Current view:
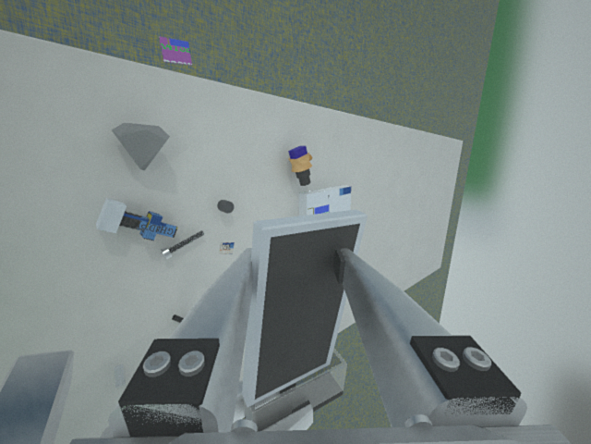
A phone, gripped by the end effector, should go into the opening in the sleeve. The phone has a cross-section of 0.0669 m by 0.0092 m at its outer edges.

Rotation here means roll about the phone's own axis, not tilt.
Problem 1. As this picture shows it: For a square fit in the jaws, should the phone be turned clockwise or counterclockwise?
Clockwise
